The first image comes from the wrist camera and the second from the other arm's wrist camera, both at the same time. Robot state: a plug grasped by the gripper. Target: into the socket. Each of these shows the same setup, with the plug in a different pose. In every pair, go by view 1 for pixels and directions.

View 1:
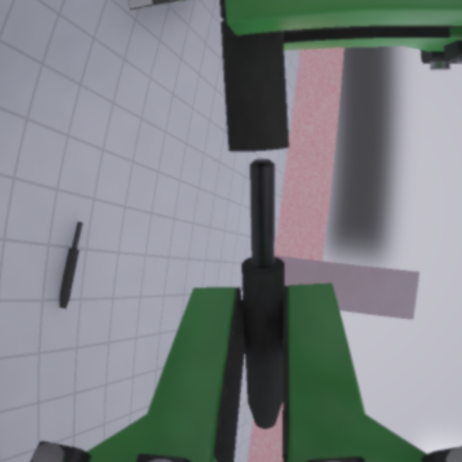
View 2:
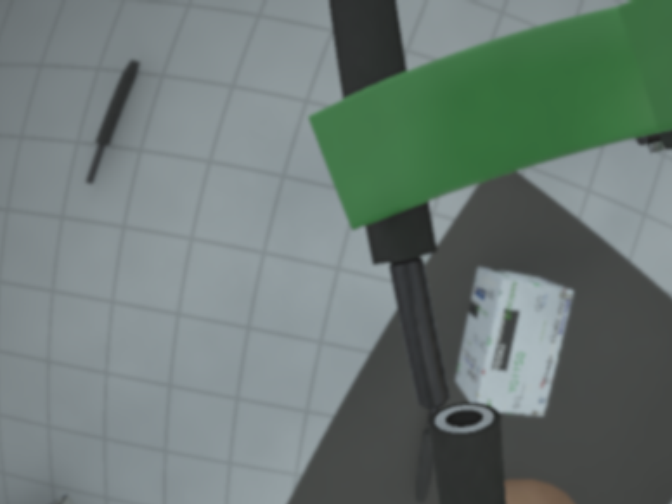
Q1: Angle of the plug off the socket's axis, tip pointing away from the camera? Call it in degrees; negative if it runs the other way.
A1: -6
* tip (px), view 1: (262, 160)
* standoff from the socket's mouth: 2.2 mm

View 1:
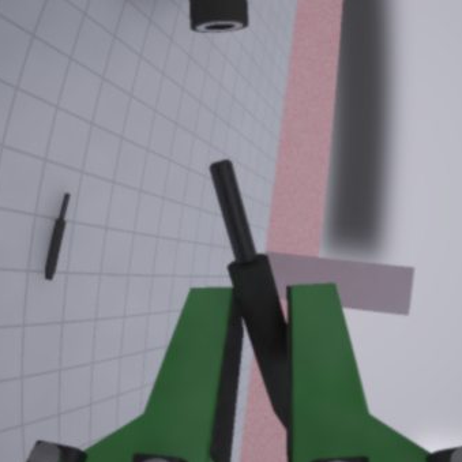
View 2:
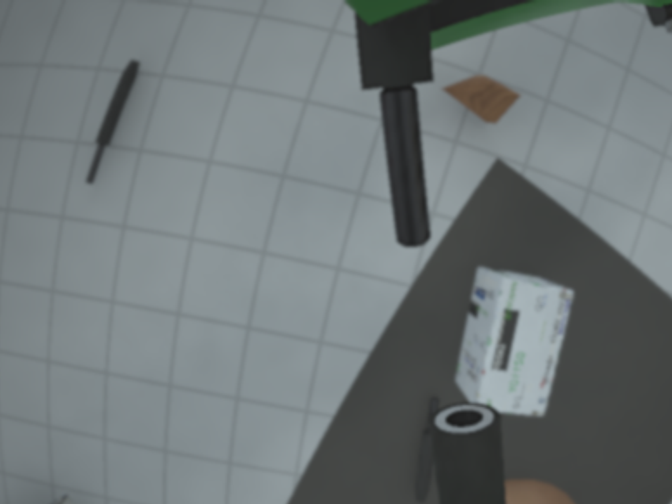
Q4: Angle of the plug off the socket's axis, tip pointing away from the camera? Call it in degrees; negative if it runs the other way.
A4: 2
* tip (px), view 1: (219, 161)
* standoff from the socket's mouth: 21.3 mm

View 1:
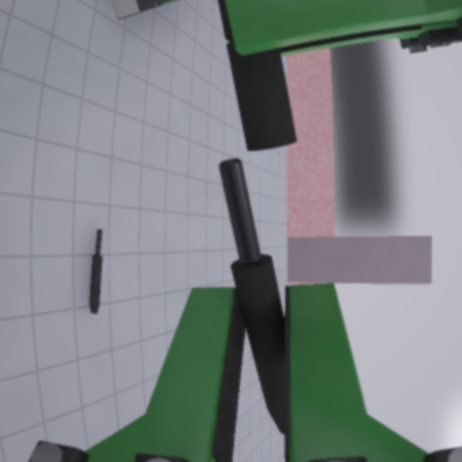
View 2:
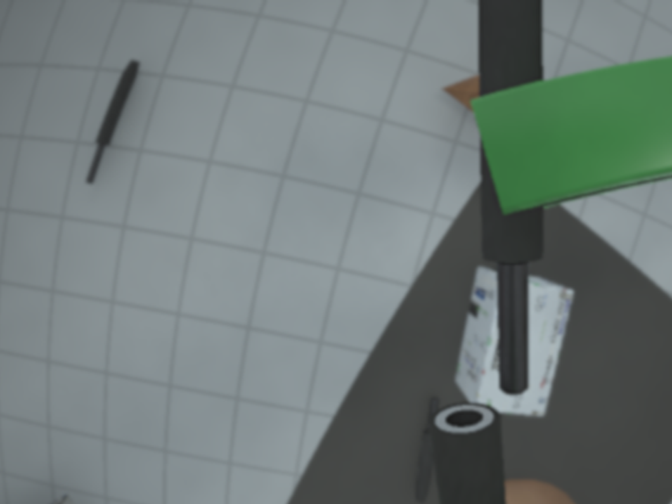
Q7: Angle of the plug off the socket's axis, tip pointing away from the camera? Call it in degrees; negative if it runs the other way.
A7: 2
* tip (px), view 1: (229, 159)
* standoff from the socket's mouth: 0.2 mm

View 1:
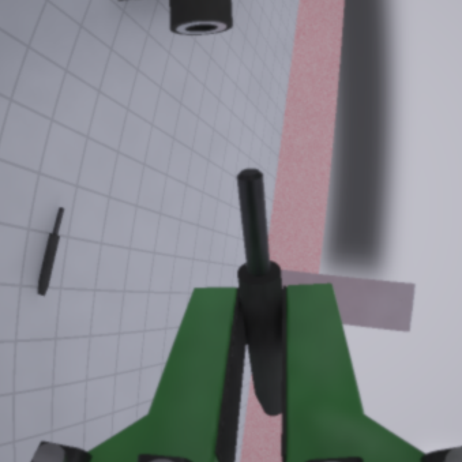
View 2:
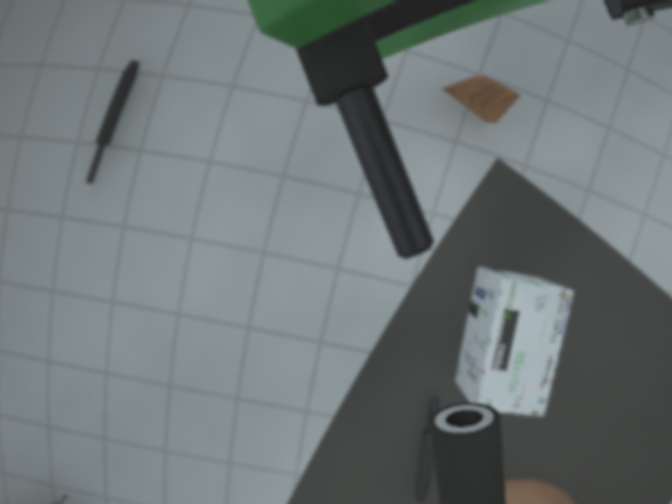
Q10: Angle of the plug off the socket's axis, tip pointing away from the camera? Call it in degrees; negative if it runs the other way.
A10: -16
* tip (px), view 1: (249, 171)
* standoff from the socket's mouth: 21.3 mm

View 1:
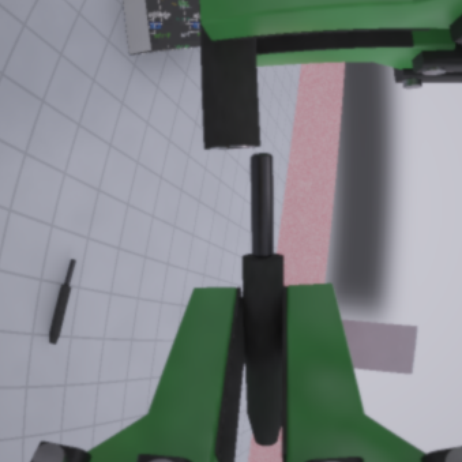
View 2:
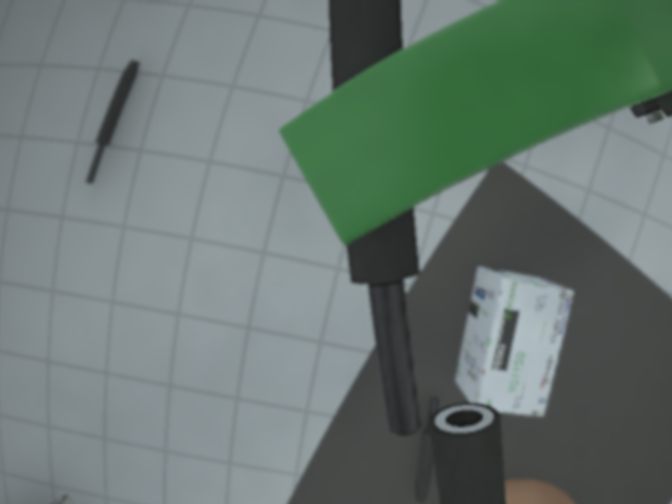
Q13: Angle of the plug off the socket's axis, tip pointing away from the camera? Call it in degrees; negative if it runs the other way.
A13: -1
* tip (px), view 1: (261, 153)
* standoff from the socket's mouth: 0.8 mm

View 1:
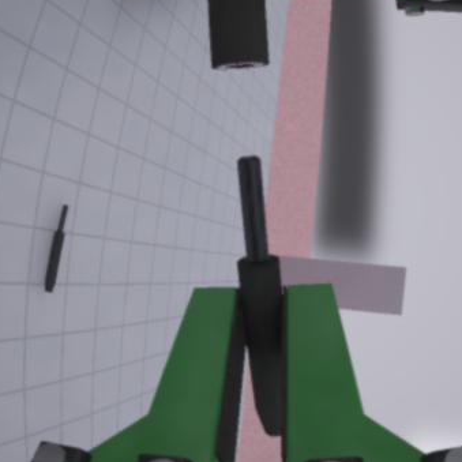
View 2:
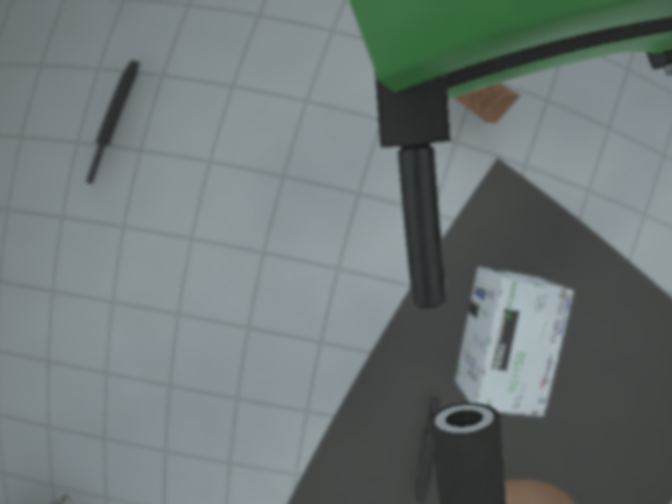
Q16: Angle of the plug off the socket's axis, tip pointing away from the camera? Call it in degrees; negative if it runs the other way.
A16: 0
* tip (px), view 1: (248, 156)
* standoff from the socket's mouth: 14.5 mm
